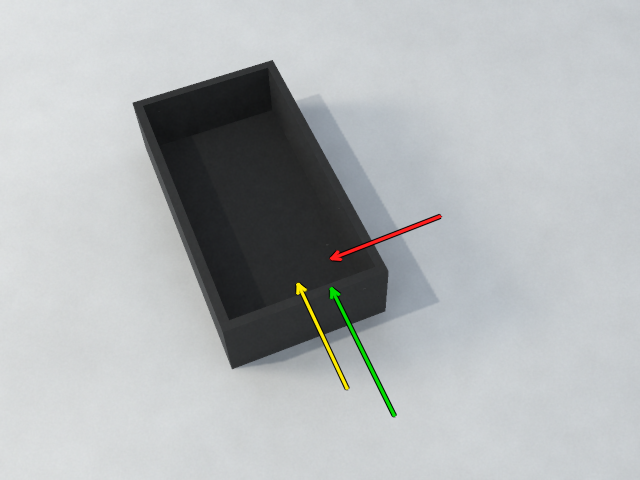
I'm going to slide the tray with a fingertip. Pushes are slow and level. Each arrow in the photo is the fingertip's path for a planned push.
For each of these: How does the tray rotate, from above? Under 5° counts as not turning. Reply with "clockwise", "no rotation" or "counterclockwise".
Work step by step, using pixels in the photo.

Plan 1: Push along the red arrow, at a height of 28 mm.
Center of mass: [254, 209]
Path: [439, 216] to [331, 258]
Looking along the push, its line passes 50 mm left of the center of mass.
Pushing on the left turns it clockwise.
Answer: clockwise
